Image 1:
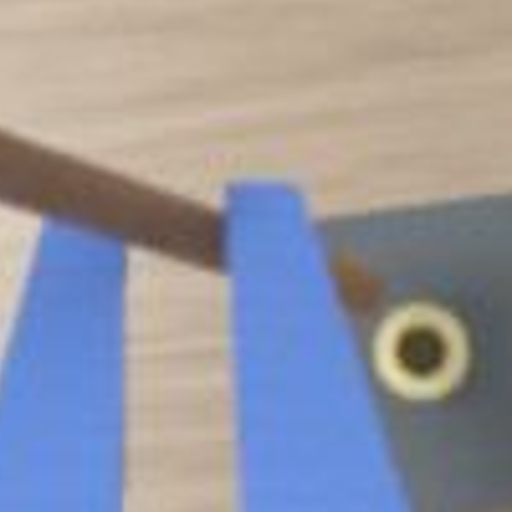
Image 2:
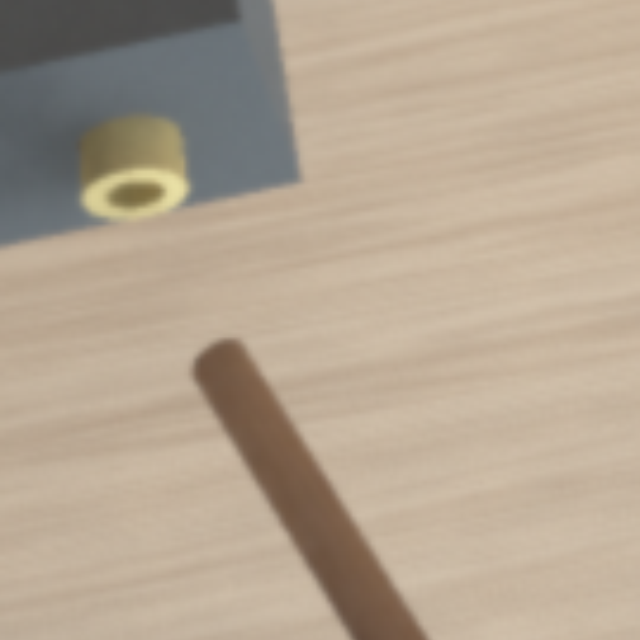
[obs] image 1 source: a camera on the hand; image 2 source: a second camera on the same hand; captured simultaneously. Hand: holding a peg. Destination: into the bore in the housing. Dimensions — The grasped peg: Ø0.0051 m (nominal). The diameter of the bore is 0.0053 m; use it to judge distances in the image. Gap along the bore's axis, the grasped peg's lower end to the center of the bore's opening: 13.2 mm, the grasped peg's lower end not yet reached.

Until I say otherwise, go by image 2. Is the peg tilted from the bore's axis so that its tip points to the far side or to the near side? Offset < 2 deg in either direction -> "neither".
Near side

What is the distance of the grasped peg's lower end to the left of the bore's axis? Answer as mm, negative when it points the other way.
-5.2

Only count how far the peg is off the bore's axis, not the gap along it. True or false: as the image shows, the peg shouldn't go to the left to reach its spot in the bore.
False

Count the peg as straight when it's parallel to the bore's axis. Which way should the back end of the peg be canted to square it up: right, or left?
It should be canted left.

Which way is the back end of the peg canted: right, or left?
It's canted right.

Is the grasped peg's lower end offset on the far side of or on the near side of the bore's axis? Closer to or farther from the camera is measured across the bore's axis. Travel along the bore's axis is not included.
Far side
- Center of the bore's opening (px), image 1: (421, 351)
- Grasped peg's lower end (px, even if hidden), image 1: (363, 292)
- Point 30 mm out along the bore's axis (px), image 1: (412, 335)
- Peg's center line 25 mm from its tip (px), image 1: (225, 244)
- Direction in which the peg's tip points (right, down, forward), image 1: [0.53, 0.30, 0.79]
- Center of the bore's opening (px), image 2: (135, 194)
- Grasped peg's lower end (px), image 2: (212, 351)
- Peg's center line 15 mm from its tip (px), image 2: (306, 504)
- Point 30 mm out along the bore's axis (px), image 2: (167, 545)
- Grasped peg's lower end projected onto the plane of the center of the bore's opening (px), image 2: (195, 210)
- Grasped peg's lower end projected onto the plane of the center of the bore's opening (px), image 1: (370, 301)
